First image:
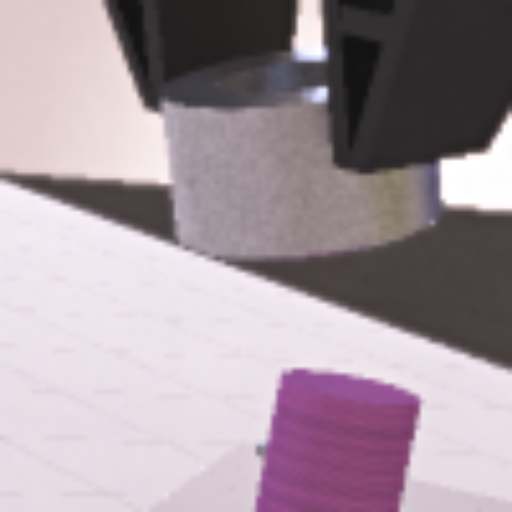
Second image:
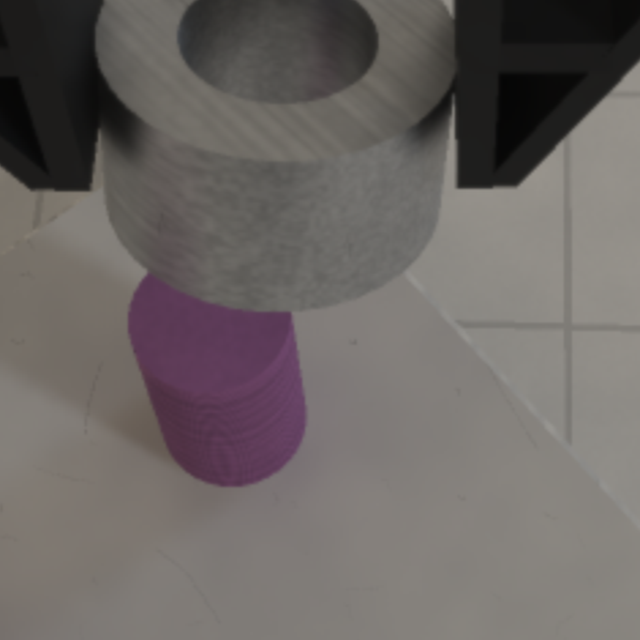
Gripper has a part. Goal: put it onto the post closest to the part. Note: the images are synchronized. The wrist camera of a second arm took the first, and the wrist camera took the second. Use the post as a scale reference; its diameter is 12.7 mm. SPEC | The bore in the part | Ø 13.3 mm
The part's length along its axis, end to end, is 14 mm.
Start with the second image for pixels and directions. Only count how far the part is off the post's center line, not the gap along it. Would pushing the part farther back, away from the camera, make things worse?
Yes
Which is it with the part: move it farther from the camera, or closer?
Move it closer to the camera, 1.9 mm.
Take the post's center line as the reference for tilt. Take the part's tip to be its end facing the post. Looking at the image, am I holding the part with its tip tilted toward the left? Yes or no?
Yes
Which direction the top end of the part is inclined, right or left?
It is inclined to the right.
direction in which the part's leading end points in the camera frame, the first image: [0.18, 0.95, 0.24]
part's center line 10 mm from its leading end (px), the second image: (277, 83)
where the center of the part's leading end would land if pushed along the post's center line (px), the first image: (281, 369)
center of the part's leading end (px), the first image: (309, 223)
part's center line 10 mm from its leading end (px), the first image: (297, 118)
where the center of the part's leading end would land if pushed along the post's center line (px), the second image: (287, 279)
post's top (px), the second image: (209, 317)
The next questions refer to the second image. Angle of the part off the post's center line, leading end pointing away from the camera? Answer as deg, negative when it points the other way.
-16
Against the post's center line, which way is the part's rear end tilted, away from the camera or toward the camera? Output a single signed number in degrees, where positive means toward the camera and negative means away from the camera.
-16
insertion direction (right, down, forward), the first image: [-0.13, 0.97, 0.20]
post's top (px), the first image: (350, 387)
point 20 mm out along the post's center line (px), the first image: (392, 174)
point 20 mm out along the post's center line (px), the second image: (178, 190)
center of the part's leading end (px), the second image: (273, 191)
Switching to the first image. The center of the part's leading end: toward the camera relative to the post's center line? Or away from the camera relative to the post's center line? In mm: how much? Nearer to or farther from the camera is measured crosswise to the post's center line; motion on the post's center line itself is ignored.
2.3 mm away
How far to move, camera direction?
2.3 mm toward the camera.
